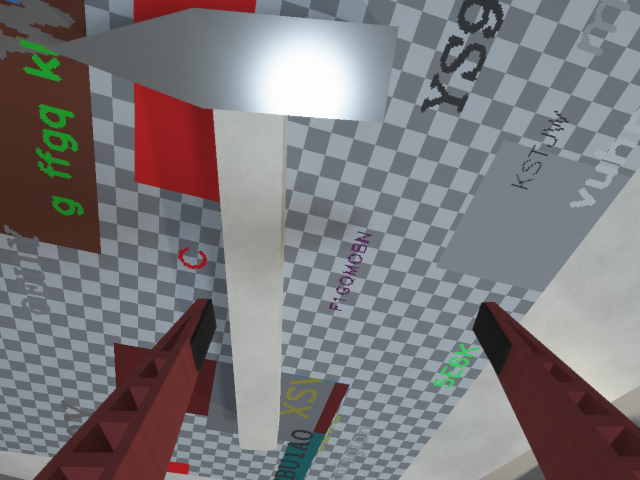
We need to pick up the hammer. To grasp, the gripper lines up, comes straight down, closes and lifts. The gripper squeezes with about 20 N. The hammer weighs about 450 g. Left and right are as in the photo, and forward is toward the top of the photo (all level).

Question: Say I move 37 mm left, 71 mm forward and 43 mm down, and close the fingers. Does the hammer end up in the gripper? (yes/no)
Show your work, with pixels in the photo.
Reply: Open fingertips: (102, 54) and (360, 60)
Their height above the table: 11 mm
Way in: a finger hits the hammer at (67, 41).
Answer: no

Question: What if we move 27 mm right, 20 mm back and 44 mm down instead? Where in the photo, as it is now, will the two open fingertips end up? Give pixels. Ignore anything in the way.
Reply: (304, 280) and (484, 282)

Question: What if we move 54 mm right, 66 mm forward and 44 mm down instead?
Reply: (380, 73) and (627, 78)

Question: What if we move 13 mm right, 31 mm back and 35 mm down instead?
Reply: (273, 311) and (456, 313)

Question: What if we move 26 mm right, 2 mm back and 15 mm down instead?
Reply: (299, 288) and (529, 291)
